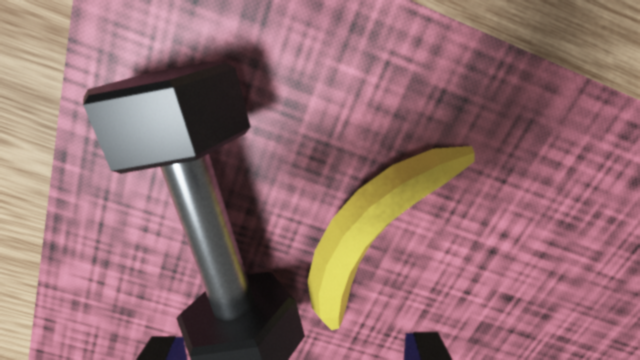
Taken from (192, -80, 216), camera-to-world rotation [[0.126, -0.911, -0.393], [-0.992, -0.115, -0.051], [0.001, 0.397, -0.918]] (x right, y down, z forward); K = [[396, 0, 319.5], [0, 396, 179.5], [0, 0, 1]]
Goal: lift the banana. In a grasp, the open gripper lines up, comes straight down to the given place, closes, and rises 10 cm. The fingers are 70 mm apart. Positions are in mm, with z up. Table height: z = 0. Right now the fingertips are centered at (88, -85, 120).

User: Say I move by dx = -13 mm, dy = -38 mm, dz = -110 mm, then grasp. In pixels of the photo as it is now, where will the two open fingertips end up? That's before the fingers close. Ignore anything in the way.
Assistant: (308, 229) and (425, 226)

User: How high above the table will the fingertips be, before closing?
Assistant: 10 mm

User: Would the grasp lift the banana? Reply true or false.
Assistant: true

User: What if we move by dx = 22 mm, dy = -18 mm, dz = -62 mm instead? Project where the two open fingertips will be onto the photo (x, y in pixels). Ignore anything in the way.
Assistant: (270, 213) and (426, 210)

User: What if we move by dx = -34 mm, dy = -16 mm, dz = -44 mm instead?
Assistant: (252, 336) and (404, 333)
